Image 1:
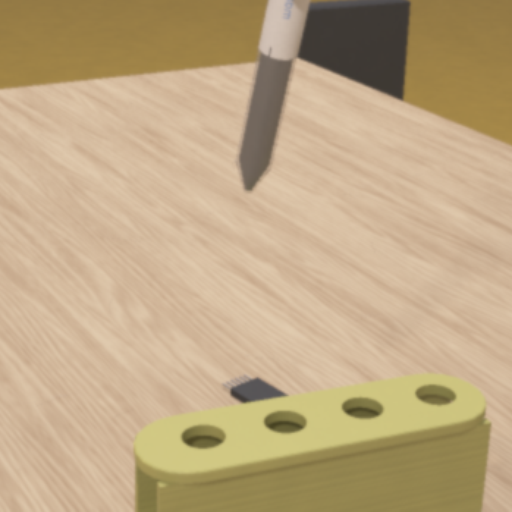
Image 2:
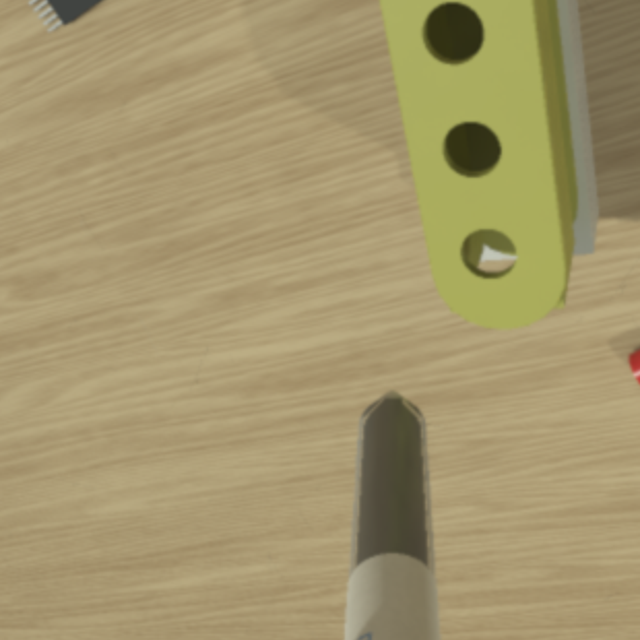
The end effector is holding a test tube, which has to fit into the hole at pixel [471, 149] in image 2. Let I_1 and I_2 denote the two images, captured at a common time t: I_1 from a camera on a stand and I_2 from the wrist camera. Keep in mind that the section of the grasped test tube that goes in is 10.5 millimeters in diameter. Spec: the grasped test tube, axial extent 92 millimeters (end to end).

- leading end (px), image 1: (247, 190)
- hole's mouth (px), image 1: (285, 421)
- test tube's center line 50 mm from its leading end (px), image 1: (281, 35)
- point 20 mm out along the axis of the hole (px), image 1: (287, 364)
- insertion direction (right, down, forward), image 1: [-0.05, 0.94, 0.33]
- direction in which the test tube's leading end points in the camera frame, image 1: [-0.22, 0.83, 0.51]
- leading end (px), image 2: (392, 397)
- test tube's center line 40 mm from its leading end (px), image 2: (392, 558)
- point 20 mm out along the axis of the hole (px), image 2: (455, 183)
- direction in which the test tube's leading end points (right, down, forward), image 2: [0.01, -0.36, 0.93]
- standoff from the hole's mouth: 77.5 mm
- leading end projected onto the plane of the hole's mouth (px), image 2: (470, 206)
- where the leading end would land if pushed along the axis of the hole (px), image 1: (240, 425)
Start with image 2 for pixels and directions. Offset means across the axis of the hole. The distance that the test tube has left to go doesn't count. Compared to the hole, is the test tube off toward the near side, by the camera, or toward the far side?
Toward the far side, 13.1 mm.
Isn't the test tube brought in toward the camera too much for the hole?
No
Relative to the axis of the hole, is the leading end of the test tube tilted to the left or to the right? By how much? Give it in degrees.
left, 11 degrees
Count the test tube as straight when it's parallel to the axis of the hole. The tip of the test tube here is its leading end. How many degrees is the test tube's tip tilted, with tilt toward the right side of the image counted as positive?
-11°
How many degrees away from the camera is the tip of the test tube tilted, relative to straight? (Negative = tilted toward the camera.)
11°
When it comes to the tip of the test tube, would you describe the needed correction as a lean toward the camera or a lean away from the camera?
Toward
